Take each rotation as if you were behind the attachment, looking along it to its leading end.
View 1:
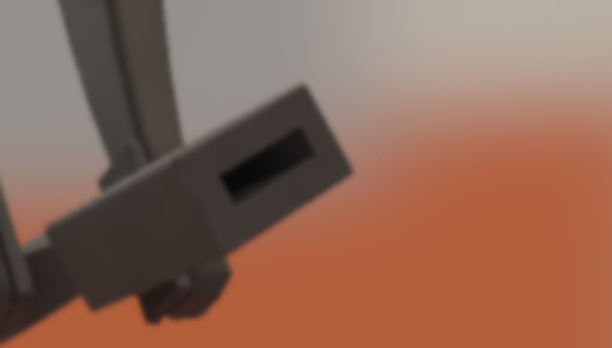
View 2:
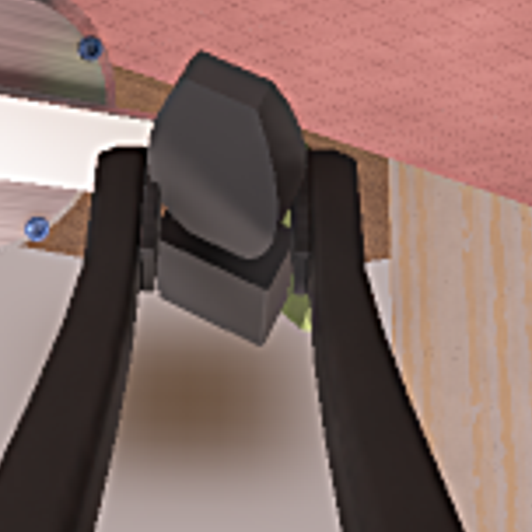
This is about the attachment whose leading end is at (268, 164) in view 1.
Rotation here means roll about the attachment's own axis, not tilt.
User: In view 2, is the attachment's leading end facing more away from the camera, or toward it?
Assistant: Away
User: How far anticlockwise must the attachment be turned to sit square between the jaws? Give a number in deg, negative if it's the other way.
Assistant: 26
